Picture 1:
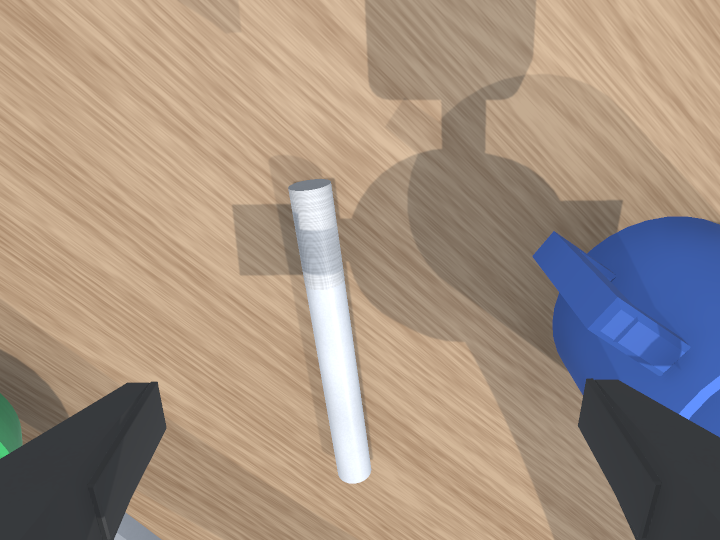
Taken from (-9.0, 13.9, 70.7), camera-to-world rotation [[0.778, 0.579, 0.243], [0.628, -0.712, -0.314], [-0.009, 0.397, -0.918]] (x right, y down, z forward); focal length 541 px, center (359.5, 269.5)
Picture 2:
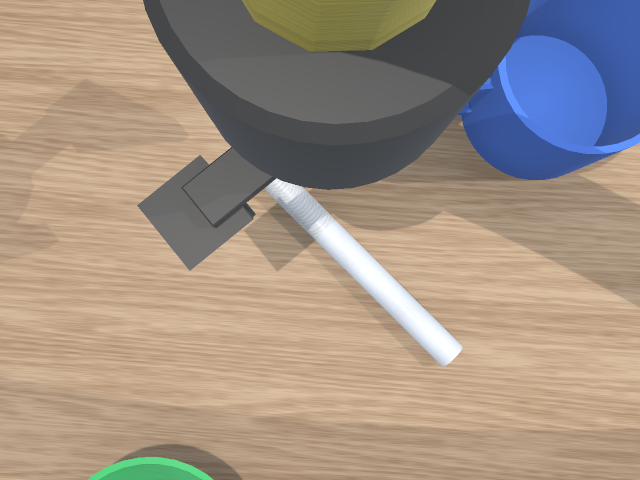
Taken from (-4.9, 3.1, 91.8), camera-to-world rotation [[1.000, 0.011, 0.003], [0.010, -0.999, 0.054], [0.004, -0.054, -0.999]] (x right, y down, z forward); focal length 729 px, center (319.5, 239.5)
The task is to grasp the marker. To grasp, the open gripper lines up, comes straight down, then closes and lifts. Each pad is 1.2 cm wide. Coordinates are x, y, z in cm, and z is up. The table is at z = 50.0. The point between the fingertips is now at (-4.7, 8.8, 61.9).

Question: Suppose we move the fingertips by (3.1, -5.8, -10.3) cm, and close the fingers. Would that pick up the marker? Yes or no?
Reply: No

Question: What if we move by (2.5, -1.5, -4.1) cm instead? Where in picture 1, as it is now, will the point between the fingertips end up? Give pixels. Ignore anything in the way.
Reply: (404, 392)

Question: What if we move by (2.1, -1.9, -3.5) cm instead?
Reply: (384, 408)

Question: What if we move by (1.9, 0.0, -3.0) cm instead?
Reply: (426, 368)
